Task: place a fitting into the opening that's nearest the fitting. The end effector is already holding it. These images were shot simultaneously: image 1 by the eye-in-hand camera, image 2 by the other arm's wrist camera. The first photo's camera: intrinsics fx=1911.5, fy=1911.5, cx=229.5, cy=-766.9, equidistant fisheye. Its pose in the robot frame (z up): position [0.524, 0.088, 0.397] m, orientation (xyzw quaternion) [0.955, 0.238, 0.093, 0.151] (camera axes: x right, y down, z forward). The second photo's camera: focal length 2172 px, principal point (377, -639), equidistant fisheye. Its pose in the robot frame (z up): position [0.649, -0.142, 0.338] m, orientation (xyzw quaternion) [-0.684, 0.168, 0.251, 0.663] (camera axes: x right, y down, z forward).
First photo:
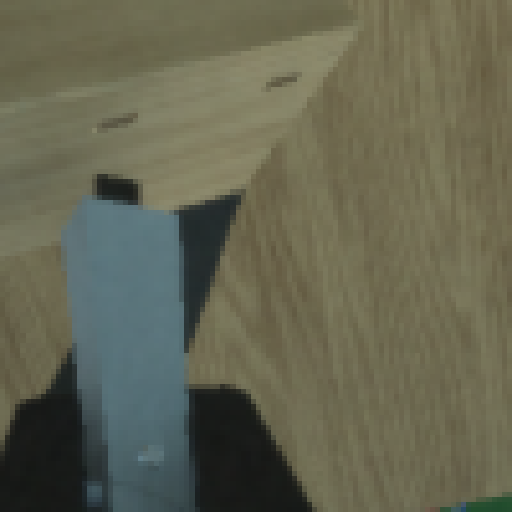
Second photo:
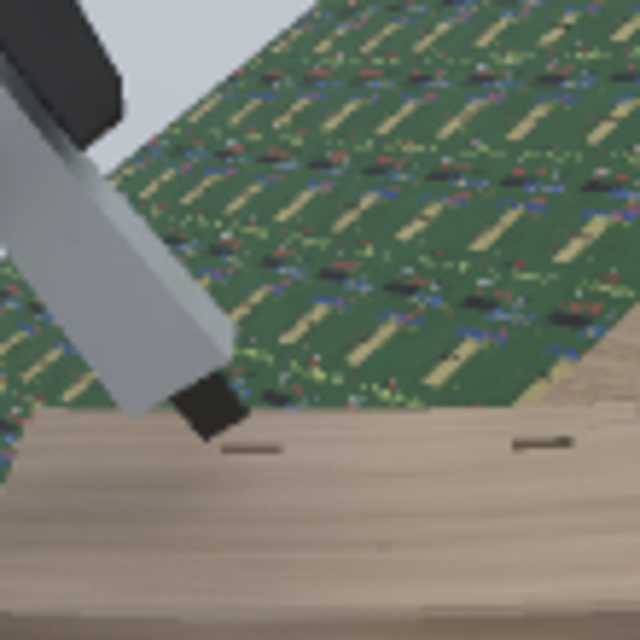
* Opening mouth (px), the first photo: (117, 122)
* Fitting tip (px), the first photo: (116, 180)
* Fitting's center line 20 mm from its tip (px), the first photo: (131, 368)
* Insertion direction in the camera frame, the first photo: [-0.55, -0.51, 0.66]
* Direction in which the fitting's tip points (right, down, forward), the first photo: [-0.10, -0.34, 0.94]
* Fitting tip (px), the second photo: (227, 426)
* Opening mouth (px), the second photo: (251, 449)
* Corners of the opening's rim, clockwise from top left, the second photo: (221, 444), (283, 444), (281, 454), (219, 454)
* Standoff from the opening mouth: 3.8 mm
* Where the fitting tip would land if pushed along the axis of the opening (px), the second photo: (231, 472)
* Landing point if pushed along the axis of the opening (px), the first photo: (92, 147)
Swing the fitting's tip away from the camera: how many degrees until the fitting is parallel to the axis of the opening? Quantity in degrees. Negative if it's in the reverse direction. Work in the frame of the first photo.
-25
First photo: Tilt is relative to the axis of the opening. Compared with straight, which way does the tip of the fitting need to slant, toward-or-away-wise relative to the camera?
Toward the camera
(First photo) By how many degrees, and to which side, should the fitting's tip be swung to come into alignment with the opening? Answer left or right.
22 degrees, left
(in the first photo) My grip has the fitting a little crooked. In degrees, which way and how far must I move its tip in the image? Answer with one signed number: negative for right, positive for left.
22°
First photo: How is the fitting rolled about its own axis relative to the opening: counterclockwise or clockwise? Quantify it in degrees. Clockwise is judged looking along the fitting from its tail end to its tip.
Unclear from this view: probably between 16 degrees clockwise and 19 degrees counterclockwise. I'd look again from closer, or from another side.
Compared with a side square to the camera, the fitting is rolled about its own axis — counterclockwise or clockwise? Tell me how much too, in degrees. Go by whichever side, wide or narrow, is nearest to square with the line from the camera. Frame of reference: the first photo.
Can't tell exactly from this view: probably between 58 degrees clockwise and 5 degrees clockwise. I'd look again from closer, or from another side.
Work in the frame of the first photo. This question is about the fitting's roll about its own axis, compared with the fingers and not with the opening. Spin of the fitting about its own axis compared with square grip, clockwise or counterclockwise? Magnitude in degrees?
Hard to tell from this view: somewhere between 53 degrees clockwise and 18 degrees clockwise. I'd look again from closer, or from another side.
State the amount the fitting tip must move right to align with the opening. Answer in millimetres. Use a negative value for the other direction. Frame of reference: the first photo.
2.9
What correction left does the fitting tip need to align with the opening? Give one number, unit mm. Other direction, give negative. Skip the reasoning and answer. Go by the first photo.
-2.9
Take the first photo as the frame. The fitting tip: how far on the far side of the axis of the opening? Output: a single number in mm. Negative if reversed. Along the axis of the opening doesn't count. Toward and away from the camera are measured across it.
1.5
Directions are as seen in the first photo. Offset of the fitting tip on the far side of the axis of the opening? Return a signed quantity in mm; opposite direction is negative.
1.5
